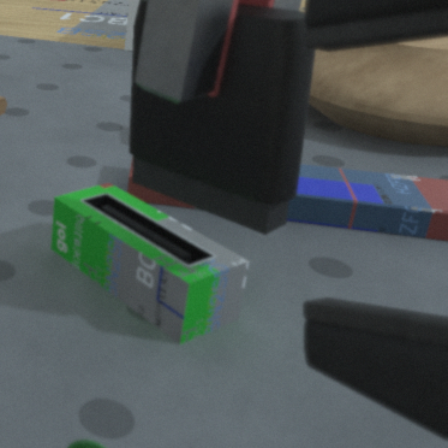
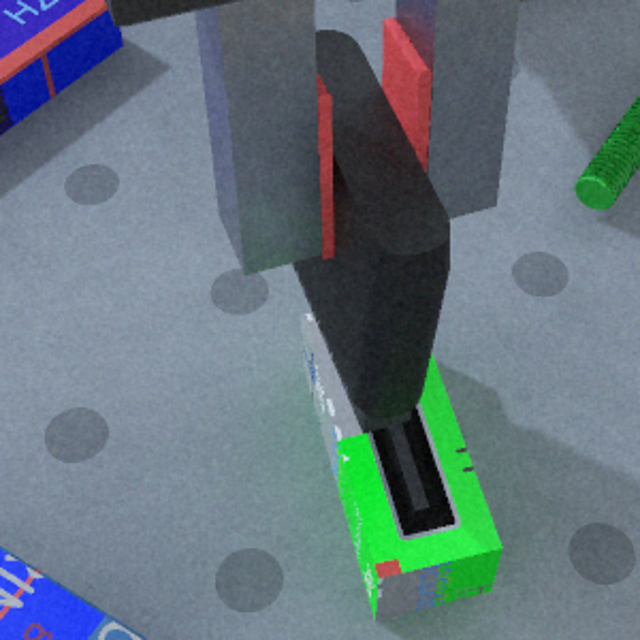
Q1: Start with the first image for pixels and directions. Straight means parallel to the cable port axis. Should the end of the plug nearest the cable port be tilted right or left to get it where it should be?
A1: left
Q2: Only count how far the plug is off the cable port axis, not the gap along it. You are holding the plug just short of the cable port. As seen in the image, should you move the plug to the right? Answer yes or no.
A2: No
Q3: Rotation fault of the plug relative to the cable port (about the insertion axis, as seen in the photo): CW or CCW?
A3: CCW
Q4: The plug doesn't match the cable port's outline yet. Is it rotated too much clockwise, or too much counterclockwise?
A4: It's rotated too much counterclockwise.
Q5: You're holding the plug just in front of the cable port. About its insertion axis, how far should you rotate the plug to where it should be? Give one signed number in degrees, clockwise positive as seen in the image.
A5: +6°
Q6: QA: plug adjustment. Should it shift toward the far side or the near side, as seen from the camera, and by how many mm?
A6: Far side, 4.1 mm
